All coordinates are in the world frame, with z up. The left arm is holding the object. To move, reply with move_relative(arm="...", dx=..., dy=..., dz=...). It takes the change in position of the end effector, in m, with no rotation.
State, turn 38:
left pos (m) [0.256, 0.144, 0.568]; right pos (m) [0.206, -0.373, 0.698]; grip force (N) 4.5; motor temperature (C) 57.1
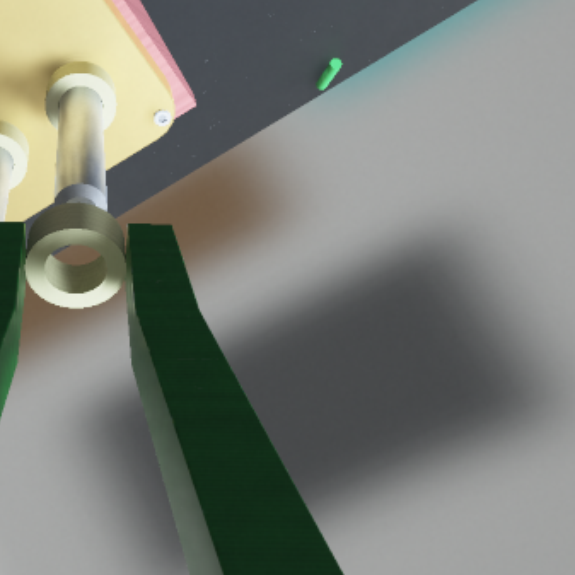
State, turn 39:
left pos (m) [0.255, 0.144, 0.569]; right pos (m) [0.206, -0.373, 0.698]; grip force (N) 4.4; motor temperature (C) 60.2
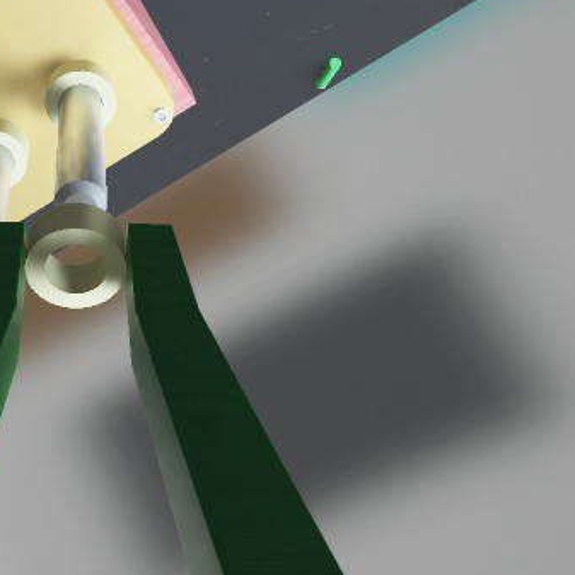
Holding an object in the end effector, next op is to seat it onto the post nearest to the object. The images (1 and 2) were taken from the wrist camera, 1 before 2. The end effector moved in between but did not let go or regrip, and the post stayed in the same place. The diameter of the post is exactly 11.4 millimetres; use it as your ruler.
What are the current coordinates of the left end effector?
[0.255, 0.144, 0.569]
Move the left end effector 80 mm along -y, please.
move_relative(arm="left", dx=0.000, dy=-0.080, dz=0.000)
